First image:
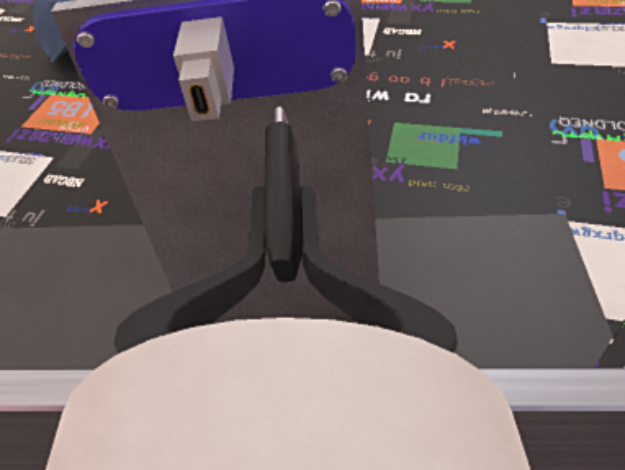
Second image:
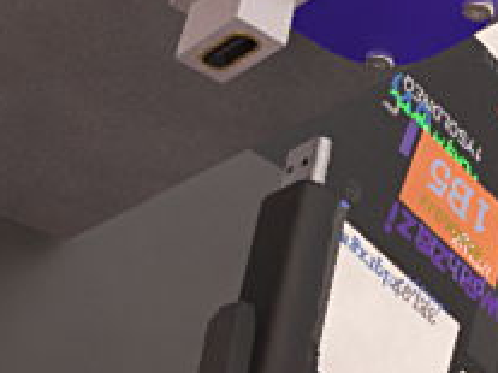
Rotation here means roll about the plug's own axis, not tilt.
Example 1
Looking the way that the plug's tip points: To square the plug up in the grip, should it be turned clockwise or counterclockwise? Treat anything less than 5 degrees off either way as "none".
Clockwise
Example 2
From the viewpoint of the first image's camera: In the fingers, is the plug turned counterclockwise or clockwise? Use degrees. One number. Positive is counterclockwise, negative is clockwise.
13
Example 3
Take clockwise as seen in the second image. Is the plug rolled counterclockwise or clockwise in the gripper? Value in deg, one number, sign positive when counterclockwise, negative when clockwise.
13
